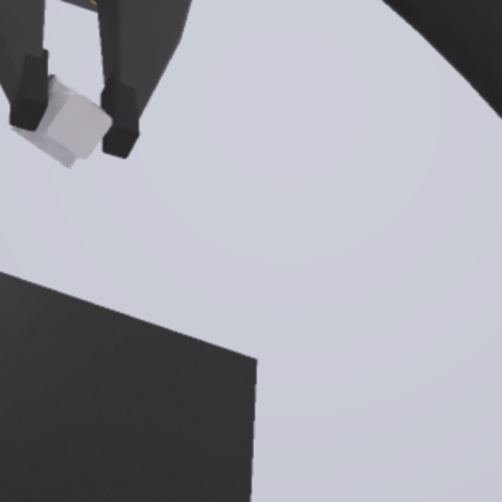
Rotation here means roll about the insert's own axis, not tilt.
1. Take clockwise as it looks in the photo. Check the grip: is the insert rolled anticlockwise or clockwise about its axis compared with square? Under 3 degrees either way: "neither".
clockwise
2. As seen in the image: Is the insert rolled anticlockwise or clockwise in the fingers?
clockwise
